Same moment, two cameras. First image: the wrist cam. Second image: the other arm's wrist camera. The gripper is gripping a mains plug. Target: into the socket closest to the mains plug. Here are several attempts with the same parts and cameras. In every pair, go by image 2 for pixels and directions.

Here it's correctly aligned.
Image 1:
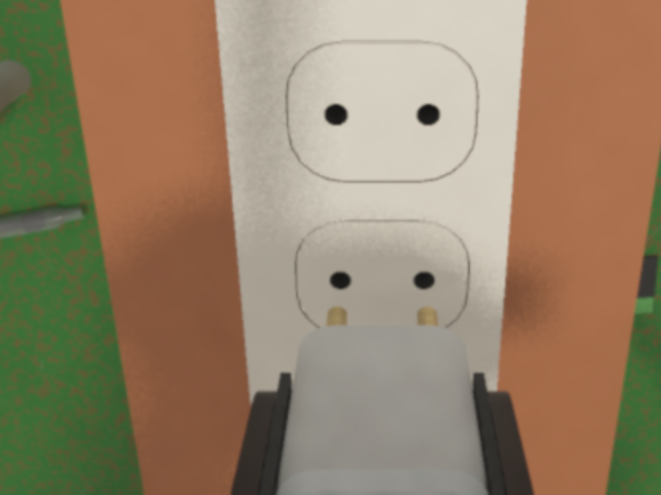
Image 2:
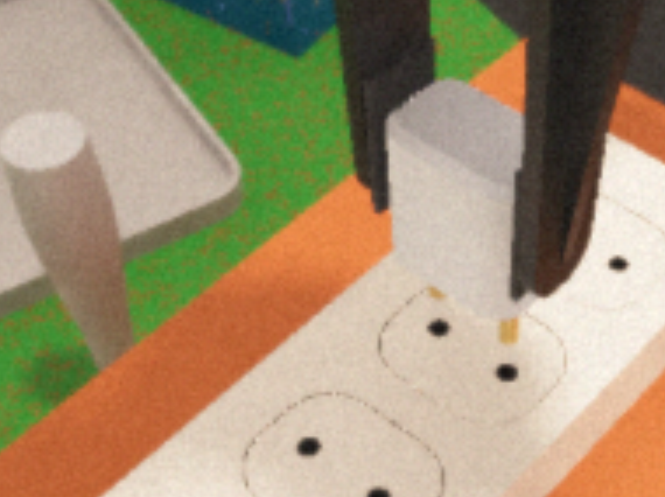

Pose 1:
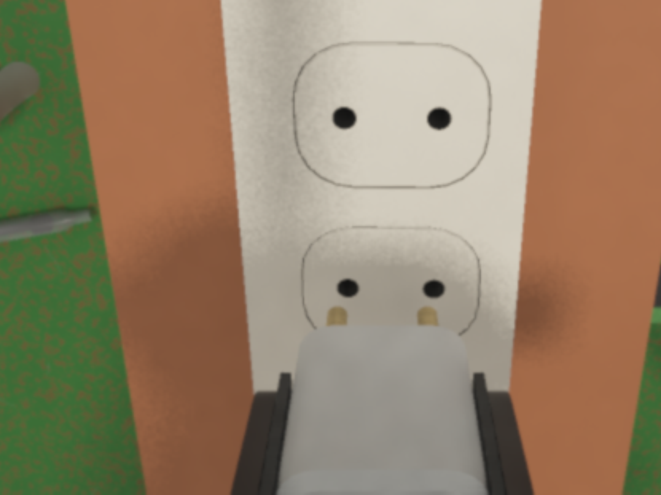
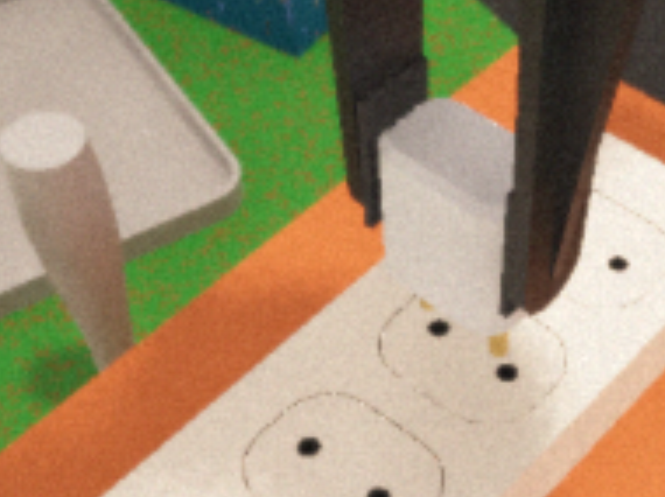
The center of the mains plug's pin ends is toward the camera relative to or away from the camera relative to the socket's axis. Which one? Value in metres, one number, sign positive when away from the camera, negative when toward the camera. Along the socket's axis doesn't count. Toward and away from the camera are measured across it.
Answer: +0.0004
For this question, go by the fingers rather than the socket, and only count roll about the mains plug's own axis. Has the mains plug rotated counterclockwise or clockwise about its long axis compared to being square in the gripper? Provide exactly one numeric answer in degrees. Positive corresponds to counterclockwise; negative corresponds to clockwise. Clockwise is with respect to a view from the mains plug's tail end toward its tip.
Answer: 0
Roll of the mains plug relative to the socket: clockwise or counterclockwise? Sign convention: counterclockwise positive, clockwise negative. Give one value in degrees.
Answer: 0
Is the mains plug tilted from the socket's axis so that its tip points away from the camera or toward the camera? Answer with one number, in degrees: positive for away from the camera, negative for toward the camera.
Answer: +1
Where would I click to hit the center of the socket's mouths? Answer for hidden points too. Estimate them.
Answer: [472, 350]

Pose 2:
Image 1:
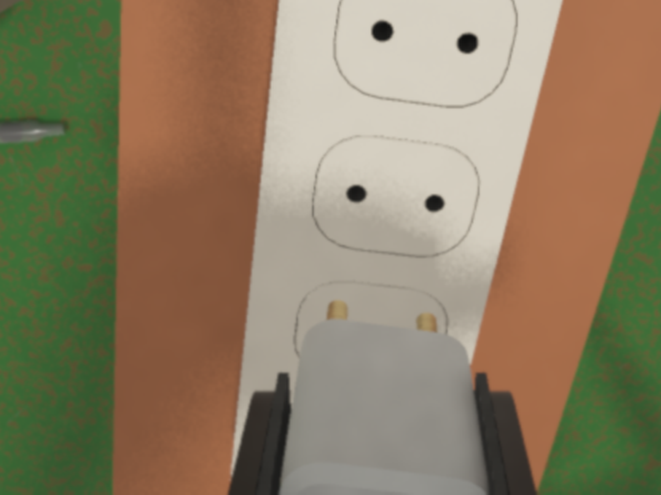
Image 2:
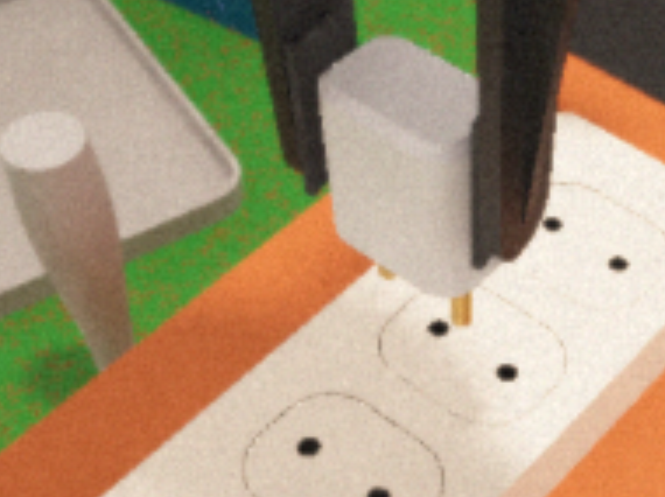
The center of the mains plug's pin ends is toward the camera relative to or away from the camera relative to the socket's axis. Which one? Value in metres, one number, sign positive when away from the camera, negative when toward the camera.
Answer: -0.0083
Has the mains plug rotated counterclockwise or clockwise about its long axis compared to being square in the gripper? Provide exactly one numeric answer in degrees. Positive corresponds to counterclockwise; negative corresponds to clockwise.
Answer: -10
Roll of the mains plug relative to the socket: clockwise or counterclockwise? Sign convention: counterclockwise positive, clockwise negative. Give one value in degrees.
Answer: -1
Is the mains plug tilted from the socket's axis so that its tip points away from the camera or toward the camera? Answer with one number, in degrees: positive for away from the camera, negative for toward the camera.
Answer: -1
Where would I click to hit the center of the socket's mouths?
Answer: [472, 350]

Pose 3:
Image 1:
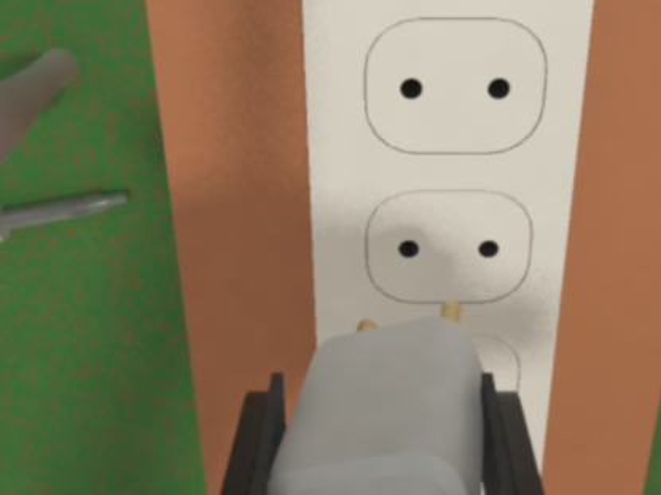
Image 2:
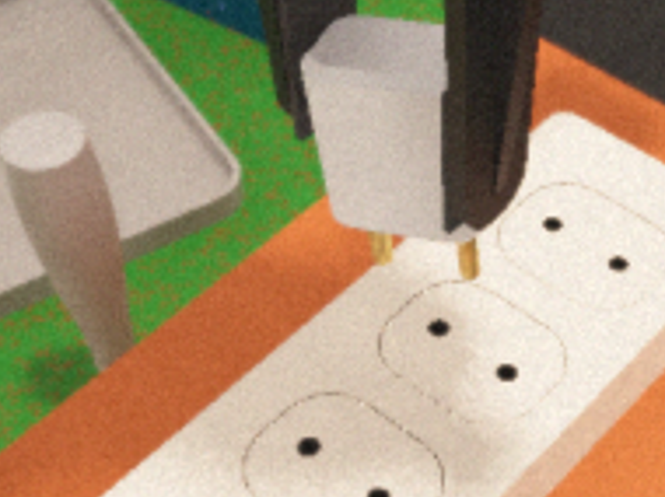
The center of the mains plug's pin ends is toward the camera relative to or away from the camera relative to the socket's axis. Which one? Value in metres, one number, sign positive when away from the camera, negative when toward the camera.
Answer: +0.0044
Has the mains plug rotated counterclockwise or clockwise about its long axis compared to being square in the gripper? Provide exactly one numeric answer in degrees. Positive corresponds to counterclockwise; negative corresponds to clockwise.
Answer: +21
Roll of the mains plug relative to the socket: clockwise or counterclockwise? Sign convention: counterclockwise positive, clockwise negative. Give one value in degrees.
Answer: +21
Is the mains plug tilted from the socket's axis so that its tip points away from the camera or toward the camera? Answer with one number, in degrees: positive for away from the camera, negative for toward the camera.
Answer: -7
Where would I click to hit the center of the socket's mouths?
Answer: [472, 350]

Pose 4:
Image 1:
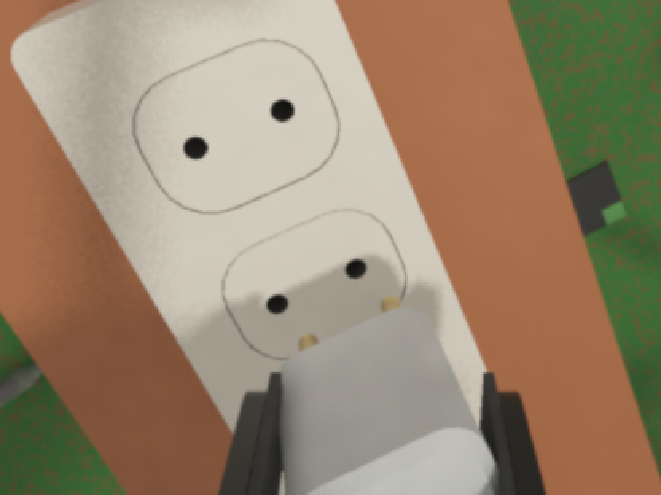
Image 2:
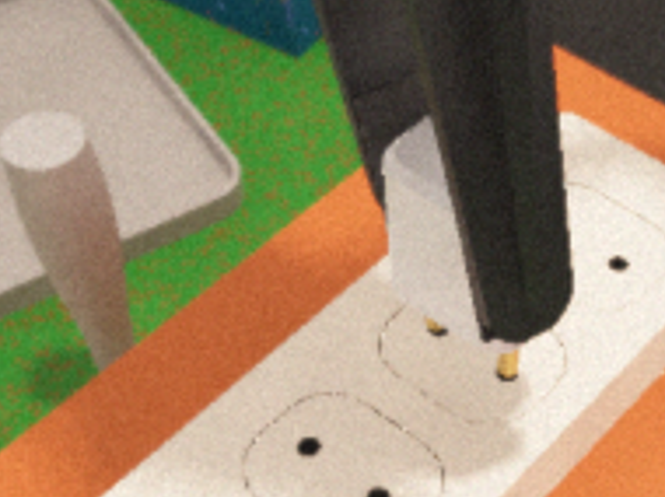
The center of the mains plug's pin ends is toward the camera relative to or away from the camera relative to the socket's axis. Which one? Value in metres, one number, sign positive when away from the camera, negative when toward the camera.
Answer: -0.0067
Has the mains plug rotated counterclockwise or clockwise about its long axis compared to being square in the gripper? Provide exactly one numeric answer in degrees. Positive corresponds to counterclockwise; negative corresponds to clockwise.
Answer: +22
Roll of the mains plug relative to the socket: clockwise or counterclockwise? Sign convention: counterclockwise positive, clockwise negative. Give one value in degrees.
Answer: +1
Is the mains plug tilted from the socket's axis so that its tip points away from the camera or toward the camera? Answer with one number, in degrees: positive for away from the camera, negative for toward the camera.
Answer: 0
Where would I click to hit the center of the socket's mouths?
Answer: [472, 350]
